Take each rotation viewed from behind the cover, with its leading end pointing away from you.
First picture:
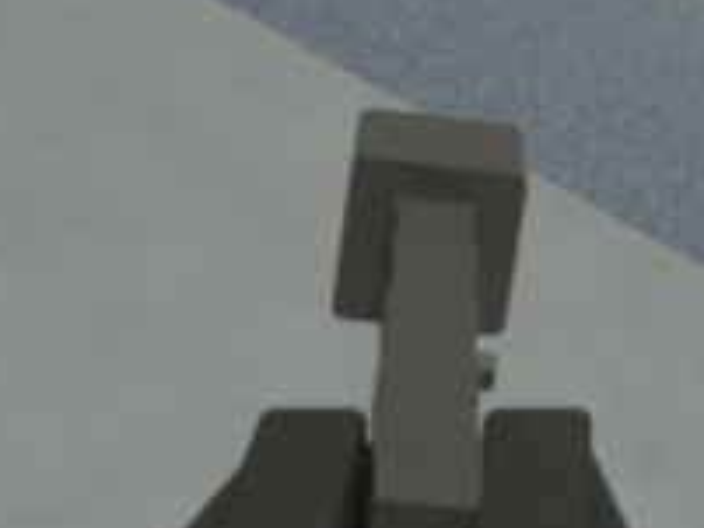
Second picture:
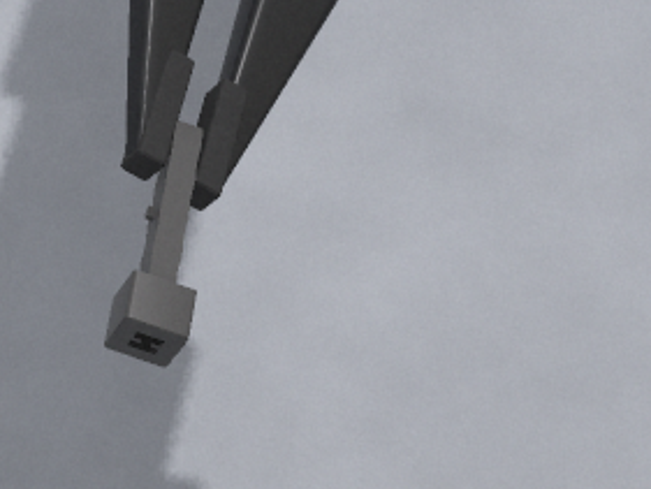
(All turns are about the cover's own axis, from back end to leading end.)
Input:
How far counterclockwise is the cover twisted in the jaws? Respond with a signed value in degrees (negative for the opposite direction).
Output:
-9
